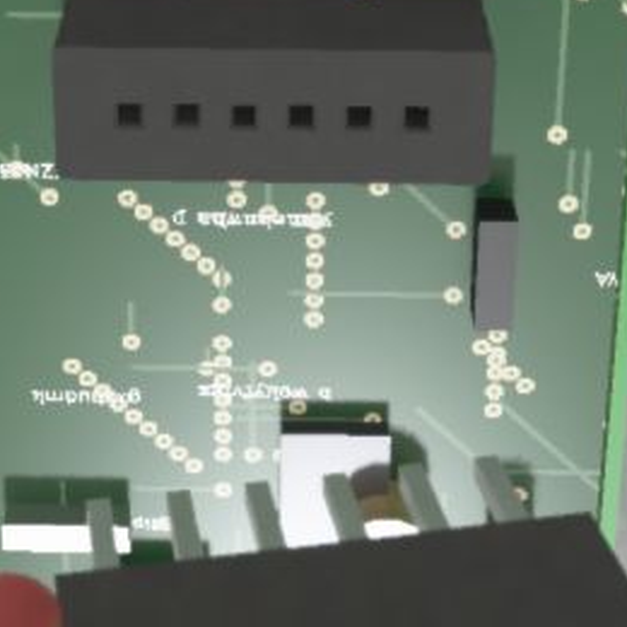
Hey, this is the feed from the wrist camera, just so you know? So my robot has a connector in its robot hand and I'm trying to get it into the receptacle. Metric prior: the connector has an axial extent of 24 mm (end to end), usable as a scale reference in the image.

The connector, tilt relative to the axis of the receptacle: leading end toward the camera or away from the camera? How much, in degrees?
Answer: 7.7° away
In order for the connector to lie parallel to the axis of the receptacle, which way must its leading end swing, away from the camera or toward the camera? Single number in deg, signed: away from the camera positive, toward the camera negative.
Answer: -7.7
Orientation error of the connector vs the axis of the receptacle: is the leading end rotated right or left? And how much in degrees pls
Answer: 10.9° left
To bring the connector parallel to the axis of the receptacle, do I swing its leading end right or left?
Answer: Right
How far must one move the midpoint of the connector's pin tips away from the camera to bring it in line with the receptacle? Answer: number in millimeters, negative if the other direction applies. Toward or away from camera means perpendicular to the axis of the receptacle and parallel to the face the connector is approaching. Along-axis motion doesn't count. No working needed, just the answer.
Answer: -0.9
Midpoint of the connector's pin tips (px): (295, 487)
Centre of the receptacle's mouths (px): (272, 117)
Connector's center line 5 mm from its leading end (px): (319, 560)
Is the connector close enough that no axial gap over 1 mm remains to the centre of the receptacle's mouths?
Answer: No
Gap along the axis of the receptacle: 29.8 mm
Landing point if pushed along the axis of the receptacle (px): (291, 130)
